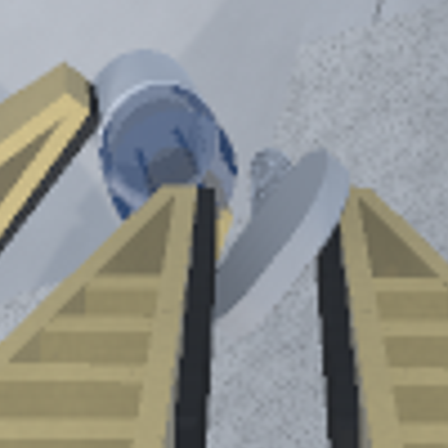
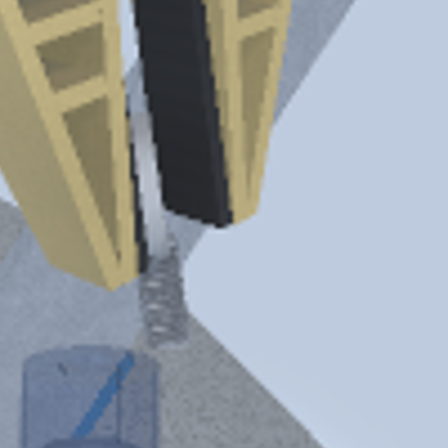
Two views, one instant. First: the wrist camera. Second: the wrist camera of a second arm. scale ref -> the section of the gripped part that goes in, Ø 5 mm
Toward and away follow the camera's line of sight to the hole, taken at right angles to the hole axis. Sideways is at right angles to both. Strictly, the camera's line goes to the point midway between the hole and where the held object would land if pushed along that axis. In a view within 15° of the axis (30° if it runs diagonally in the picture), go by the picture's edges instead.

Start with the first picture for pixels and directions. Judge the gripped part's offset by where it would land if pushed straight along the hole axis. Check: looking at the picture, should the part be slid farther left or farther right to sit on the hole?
Farther left
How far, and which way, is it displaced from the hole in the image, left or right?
9.1 mm right
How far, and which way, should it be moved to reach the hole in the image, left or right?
9.1 mm left
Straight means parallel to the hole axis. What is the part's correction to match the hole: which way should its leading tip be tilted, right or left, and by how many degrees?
Left, 11 degrees
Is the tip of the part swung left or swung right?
It's swung right.
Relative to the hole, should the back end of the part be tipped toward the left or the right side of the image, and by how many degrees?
Toward the right side, 11 degrees
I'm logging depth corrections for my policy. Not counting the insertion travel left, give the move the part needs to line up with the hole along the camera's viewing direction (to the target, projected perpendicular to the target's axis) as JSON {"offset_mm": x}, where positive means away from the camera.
{"offset_mm": -5.3}
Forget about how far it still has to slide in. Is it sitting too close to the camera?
No
